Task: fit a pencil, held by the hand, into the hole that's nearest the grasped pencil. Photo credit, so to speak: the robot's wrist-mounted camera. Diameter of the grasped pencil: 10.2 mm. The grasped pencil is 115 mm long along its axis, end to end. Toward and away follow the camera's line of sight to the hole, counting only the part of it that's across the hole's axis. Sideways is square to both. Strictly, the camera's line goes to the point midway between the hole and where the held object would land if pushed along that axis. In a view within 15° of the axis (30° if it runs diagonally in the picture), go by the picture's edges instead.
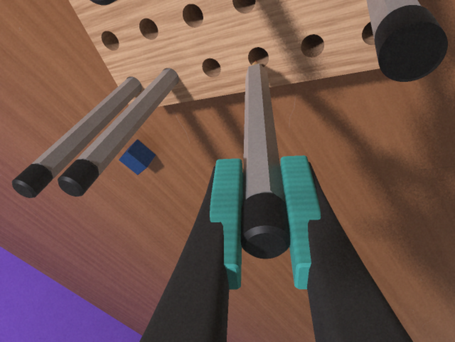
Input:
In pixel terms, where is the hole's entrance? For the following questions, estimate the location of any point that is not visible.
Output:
[258, 57]
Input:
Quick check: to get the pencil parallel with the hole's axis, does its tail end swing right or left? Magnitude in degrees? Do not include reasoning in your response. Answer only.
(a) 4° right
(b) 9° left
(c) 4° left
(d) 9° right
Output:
b
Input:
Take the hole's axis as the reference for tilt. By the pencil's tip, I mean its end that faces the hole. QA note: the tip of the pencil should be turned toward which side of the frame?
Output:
Right
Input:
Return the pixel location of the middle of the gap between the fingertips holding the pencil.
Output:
[261, 168]
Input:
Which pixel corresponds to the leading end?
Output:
[255, 62]
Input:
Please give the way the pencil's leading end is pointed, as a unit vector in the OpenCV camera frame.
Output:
[0.05, -0.61, 0.79]
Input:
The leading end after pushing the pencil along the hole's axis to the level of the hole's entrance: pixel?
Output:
[255, 61]
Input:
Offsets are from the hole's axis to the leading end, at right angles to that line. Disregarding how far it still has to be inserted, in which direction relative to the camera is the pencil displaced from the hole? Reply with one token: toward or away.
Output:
away
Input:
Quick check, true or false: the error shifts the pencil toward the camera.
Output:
False
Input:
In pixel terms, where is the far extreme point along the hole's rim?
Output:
[253, 66]
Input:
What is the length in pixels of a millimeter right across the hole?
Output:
2.0
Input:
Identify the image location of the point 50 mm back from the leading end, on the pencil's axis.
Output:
[257, 105]
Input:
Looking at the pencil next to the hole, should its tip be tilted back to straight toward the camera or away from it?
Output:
Its tip should be tilted back toward the camera.
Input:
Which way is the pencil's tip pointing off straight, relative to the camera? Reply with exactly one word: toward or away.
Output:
away
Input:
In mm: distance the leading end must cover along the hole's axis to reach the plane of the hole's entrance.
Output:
0.3 mm
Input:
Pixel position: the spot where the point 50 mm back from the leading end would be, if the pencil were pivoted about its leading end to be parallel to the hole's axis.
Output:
[229, 115]
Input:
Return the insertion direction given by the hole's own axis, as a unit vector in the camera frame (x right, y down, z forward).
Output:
[0.26, -0.67, 0.70]
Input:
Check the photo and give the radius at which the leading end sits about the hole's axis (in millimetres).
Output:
2.5 mm
